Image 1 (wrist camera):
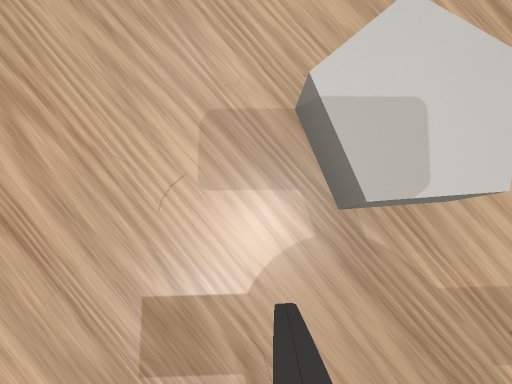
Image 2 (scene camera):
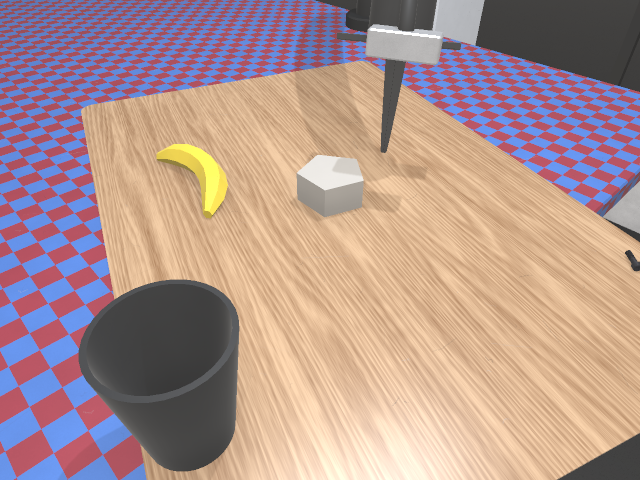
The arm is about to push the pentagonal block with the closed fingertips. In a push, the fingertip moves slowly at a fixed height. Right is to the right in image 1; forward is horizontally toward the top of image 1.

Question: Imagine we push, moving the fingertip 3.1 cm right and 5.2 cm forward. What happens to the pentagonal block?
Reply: It slides along with almost no turn.

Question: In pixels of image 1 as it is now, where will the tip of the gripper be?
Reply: (387, 128)

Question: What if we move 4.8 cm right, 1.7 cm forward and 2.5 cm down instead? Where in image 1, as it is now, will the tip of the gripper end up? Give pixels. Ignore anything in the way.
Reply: (412, 244)

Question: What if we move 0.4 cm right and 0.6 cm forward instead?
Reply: (297, 288)

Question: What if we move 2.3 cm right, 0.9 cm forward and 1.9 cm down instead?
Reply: (346, 270)

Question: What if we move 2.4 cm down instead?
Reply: (278, 295)

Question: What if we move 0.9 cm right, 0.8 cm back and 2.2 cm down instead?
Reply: (304, 319)
